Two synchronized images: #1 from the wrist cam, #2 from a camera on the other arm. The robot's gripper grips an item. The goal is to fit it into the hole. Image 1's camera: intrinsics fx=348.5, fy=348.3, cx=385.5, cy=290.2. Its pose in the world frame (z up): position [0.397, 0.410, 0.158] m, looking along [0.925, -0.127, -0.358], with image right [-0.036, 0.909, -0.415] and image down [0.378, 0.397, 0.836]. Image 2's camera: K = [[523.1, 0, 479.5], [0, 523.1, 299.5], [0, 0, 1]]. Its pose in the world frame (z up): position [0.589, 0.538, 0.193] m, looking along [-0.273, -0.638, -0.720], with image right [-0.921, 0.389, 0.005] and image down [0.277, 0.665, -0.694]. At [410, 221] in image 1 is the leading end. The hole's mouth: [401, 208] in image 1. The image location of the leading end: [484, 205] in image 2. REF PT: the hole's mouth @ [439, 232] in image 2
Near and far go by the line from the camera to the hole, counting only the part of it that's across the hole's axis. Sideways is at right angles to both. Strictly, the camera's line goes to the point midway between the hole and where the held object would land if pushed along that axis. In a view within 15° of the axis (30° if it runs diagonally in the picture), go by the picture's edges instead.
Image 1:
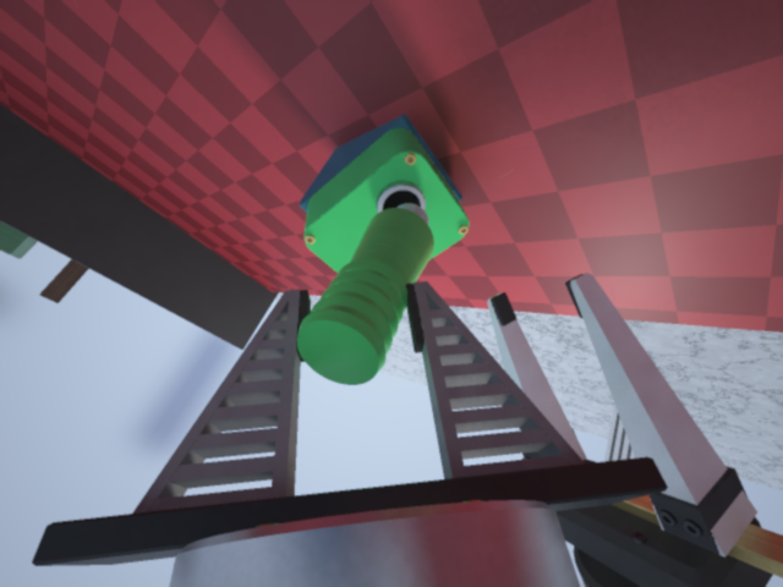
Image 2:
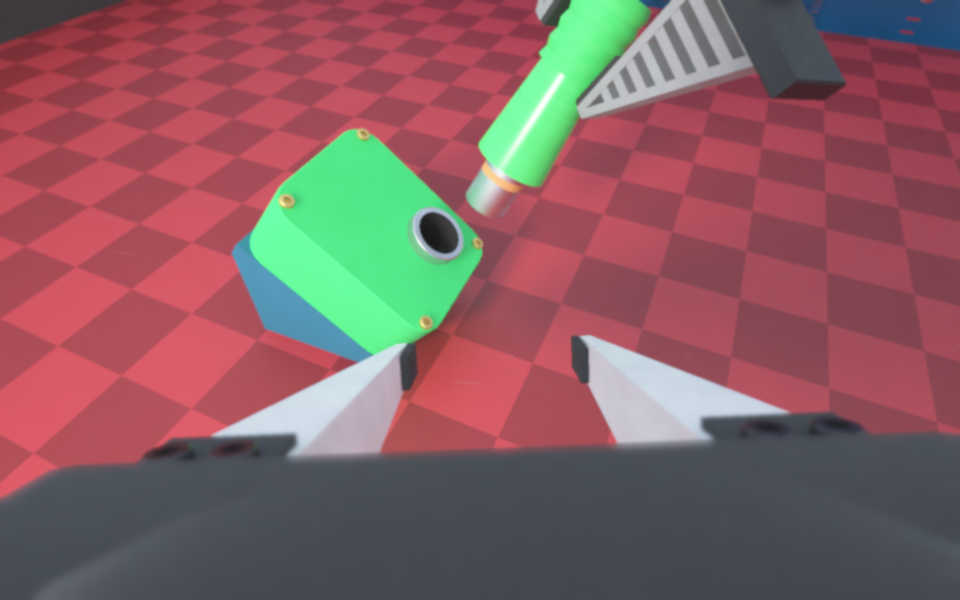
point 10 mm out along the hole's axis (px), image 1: [404, 218]
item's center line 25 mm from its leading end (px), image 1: [395, 248]
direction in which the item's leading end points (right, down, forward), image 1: [0.27, -0.56, 0.79]
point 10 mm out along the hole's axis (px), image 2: [453, 221]
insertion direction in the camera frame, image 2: [-0.59, 0.36, 0.72]
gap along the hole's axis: 22.9 mm
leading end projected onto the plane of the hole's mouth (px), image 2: [451, 233]
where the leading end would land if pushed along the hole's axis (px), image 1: [402, 196]
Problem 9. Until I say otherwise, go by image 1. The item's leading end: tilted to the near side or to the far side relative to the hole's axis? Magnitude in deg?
12.6° to the far side
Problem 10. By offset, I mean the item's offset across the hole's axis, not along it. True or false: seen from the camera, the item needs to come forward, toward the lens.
False
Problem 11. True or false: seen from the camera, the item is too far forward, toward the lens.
True
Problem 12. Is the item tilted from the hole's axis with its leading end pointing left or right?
right
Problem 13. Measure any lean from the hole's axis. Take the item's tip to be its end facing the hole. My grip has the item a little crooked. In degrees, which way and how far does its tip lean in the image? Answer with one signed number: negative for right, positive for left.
-18.9°
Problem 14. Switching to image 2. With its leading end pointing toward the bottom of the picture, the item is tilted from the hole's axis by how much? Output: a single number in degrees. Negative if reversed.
16.0
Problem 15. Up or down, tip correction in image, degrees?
Up 16.0°
